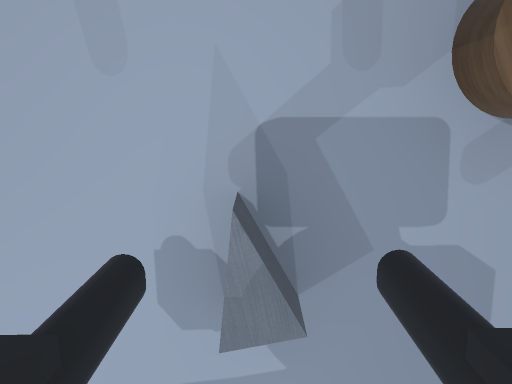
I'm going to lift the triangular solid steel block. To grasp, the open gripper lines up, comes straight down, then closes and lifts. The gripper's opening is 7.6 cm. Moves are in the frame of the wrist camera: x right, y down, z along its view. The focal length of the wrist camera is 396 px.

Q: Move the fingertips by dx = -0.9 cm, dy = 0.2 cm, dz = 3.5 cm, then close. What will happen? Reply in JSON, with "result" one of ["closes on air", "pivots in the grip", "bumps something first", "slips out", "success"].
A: {"result": "success"}

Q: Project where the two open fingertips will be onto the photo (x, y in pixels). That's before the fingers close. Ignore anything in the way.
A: (147, 263) and (328, 260)
